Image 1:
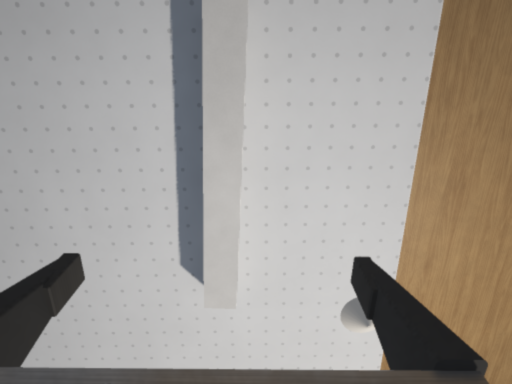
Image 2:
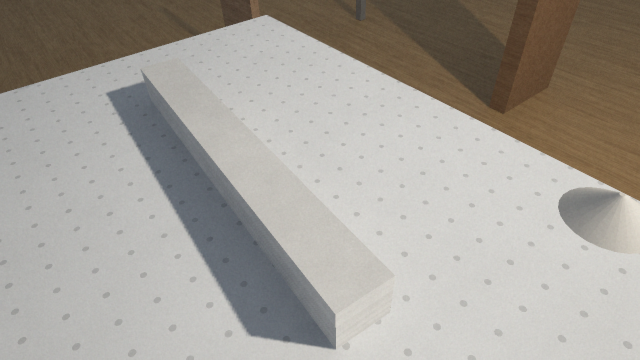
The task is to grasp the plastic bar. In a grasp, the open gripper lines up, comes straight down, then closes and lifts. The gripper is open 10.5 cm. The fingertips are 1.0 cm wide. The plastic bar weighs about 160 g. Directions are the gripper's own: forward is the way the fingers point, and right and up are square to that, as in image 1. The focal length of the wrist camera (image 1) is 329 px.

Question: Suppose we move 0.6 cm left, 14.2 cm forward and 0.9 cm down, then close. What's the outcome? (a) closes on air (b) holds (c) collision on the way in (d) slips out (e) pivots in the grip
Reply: b

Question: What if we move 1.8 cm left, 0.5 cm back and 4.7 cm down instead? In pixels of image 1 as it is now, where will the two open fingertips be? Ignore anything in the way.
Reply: [54, 365] and [300, 367]

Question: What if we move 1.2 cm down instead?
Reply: [88, 291] and [348, 294]
